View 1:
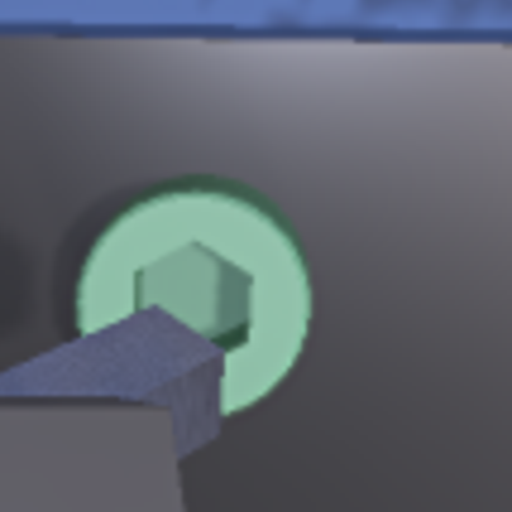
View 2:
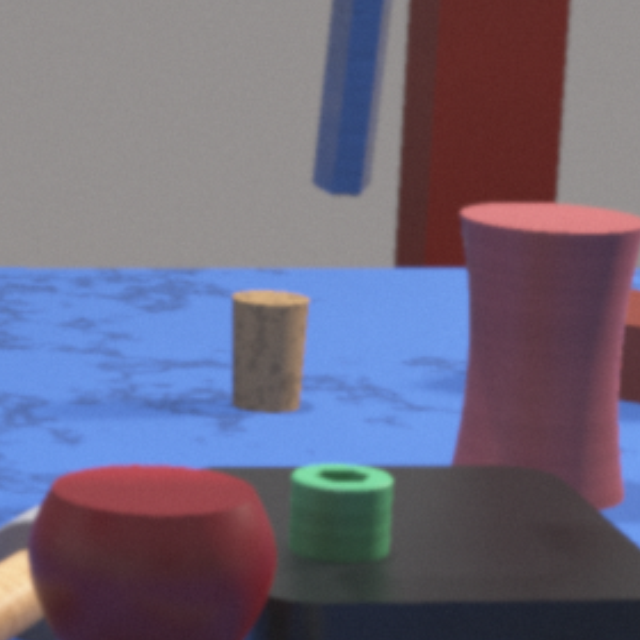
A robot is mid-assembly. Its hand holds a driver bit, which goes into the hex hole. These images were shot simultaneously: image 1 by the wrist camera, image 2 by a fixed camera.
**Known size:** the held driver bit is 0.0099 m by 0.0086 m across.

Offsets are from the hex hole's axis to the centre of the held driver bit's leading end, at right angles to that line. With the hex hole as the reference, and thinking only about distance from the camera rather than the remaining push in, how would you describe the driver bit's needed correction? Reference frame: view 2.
Further from the camera

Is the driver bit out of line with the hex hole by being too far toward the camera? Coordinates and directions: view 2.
Yes

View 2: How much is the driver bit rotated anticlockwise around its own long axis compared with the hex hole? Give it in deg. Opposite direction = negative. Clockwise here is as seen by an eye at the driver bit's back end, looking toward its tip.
0

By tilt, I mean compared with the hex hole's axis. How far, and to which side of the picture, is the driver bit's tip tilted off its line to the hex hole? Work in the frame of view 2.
3° to the left

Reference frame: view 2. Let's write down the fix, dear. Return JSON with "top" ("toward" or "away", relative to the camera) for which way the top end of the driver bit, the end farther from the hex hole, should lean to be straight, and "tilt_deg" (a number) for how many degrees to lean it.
{"top": "away", "tilt_deg": 14}

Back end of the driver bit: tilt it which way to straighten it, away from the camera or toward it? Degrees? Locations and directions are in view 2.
Away from the camera, 14°

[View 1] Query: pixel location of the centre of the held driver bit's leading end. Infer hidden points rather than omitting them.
[155, 384]

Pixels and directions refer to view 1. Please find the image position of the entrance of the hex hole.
[191, 306]

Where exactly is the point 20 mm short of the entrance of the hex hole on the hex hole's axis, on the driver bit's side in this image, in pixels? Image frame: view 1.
[179, 350]

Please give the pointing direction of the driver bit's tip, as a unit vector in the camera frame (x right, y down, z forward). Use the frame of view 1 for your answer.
[0.49, -0.20, 0.85]

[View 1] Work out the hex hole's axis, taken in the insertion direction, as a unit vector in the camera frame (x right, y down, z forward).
[0.25, -0.22, 0.94]

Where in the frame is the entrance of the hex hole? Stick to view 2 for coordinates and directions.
[342, 475]

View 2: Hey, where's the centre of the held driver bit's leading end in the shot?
[340, 186]

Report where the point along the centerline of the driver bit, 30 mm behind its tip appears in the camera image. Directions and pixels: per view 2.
[360, 14]

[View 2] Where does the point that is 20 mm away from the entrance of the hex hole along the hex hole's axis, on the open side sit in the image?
[348, 360]

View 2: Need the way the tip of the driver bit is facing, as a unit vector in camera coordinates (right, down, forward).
[-0.11, 0.87, 0.49]

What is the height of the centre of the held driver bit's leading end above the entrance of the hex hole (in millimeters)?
49.4 mm

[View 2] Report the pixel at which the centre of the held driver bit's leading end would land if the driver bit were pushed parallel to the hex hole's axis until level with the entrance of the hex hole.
[326, 476]

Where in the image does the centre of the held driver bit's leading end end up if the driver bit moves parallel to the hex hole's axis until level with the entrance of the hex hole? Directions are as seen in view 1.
[189, 268]

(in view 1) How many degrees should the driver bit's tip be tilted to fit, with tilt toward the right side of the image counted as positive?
-15°
